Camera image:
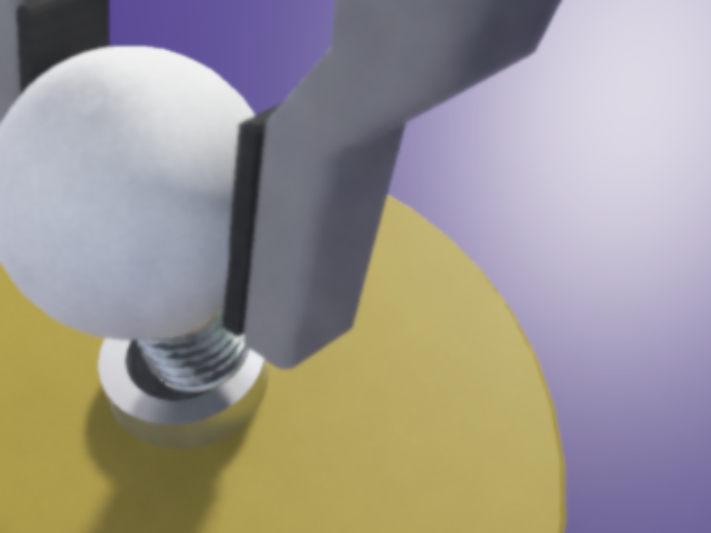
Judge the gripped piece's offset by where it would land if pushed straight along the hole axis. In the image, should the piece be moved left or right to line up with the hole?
Left
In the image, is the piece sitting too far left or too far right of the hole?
Right
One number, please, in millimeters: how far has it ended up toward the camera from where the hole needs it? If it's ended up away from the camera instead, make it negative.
+3.6 mm
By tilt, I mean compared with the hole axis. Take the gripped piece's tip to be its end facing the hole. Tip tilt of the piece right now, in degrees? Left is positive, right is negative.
-6°
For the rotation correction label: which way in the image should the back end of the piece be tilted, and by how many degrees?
Right, 6°
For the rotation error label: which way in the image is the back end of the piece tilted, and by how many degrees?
Left, 6°
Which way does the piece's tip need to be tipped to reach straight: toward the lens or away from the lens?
Toward the lens, by 5°.
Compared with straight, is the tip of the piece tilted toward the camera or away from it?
The tip is tilted 5° away from the camera.
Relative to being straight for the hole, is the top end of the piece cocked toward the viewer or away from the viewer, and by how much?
Toward the viewer, 5°
